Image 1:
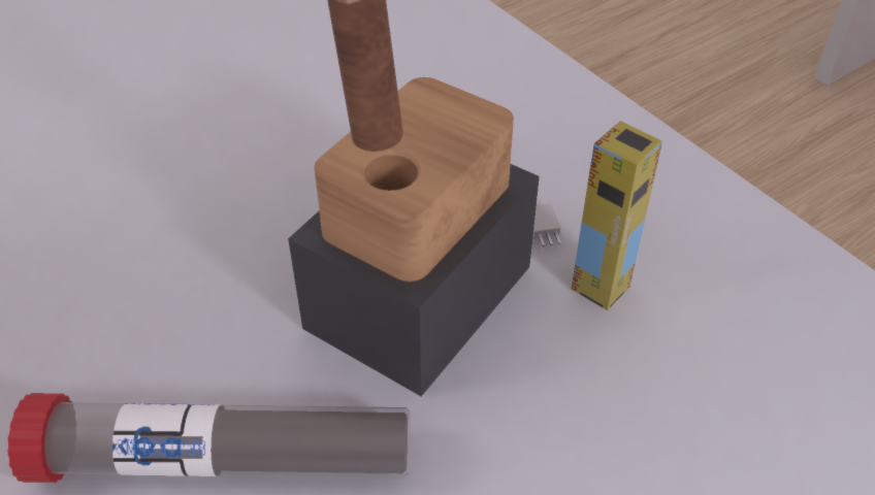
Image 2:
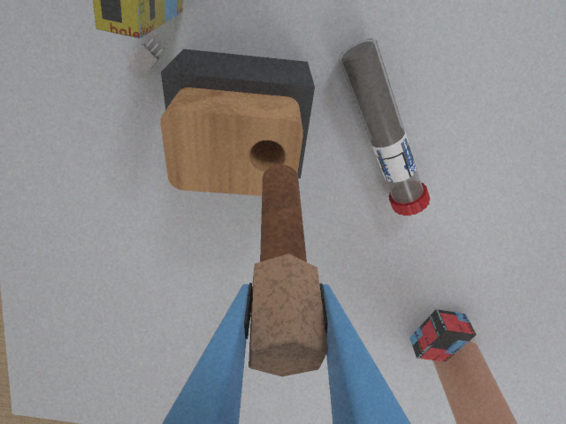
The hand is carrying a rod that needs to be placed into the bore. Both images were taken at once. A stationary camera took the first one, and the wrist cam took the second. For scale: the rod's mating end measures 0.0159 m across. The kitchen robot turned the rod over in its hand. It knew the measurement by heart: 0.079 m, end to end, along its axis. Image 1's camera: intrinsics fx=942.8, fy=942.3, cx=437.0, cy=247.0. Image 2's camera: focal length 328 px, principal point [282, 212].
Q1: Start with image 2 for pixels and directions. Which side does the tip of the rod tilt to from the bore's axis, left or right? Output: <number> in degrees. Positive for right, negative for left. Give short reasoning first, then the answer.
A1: Tip at [280, 179]
50 mm back along its center line: [283, 271]
If it were straight, that would be at [281, 263]
The difference has a component of 2.4 px right
At about 3.06 px/mm, that's 2.4 / 3.06 = 0.8 mm
Its tail end leans asin(0.8 / 50) = 1° that way, so its tip points left
Answer: -1
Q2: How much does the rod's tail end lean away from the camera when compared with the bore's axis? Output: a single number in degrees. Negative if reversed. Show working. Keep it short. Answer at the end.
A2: Tip at [280, 179]
50 mm back along its center line: [283, 271]
If it were straight, that would be at [281, 263]
The difference has a component of 8.5 px farther from the camera
At about 2.08 px/mm, that's 8.5 / 2.08 = 4.1 mm
Its tail end leans asin(4.1 / 50) = 5° that way, so its tip points closer to the camera
Answer: 5
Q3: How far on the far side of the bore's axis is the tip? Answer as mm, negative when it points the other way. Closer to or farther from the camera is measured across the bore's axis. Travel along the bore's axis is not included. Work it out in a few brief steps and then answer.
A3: Image 2: tip at [280, 179], bore at [267, 157]
Image 1: tip at [377, 135], bore at [390, 170]
Let g be the gap along the axis, d the offset away from image 2's camera, and s the offset to the right in image 2
s ≈ 6.1 mm
In image 2 it looks 9.1 mm out along the axis: 0.48 g + 0.87 d - 0.03 s = 9.1
In image 1 it looks 10.9 mm out along the axis: 0.75 g + 0.37 d - 0.55 s = 10.9
Solving: g = 18.9 mm, d = 0.3 mm
Answer: 0.3
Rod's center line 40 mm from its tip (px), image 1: [359, 20]
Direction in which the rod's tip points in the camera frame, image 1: [0.08, 0.71, 0.70]
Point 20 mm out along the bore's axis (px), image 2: [266, 179]
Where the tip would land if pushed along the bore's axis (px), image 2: [280, 158]
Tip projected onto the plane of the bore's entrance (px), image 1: [380, 180]
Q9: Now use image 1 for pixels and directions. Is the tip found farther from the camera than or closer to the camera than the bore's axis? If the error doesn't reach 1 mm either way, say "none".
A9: Closer
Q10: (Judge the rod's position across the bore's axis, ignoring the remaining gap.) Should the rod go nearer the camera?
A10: No
